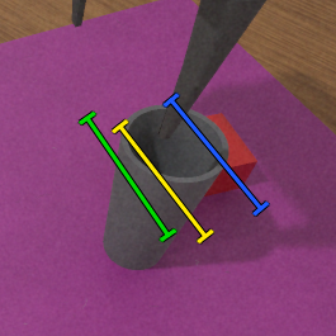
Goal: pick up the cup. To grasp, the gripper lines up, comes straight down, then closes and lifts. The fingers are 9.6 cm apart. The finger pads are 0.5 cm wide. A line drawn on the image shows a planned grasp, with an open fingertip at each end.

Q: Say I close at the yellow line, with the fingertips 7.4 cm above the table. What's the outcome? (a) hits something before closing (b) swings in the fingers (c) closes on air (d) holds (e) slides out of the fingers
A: d
